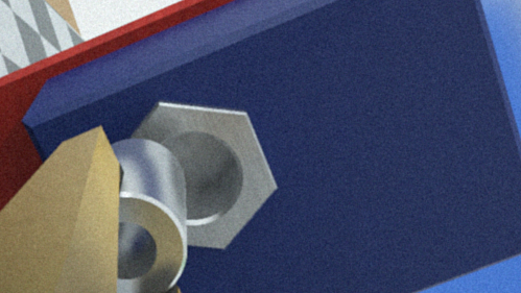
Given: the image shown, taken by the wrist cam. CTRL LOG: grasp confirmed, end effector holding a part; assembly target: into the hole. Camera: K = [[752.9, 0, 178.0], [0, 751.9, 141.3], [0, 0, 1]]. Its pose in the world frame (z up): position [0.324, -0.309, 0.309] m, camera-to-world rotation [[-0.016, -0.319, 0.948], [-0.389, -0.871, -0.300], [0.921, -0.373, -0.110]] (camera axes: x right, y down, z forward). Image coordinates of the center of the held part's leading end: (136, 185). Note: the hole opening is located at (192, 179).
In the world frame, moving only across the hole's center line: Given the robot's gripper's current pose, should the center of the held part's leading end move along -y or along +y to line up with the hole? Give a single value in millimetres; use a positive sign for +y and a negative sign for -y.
-6
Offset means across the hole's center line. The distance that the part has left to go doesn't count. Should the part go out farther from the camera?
Yes
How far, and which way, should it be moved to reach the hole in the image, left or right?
11 mm right
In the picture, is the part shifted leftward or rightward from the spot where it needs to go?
It's shifted leftward.
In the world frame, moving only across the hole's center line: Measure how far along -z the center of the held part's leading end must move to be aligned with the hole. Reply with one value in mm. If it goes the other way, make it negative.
-9
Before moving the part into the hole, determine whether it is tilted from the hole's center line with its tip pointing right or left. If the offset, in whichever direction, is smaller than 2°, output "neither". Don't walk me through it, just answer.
neither
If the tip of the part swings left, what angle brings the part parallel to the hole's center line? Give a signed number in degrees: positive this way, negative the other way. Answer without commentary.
1
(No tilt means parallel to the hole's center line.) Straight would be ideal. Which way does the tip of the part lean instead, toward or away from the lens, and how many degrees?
Away from the lens, 3°
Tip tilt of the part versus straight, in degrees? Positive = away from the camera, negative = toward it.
+3°
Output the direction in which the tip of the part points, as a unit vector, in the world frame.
[1.00, -0.05, 0.00]
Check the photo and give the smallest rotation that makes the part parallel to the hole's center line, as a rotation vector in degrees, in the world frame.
[0, 0, 3]
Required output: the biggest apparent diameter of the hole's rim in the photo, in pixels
93 px
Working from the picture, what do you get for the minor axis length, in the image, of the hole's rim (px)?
86 px
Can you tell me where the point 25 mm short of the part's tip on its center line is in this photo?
(127, 240)
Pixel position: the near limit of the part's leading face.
(136, 138)
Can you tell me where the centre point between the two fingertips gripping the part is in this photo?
(131, 230)
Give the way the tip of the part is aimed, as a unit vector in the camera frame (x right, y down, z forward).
[0.00, -0.27, 0.96]
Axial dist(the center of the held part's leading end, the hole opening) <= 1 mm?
No
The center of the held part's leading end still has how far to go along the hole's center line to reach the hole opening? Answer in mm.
9 mm
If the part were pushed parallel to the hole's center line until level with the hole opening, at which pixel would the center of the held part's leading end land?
(138, 167)
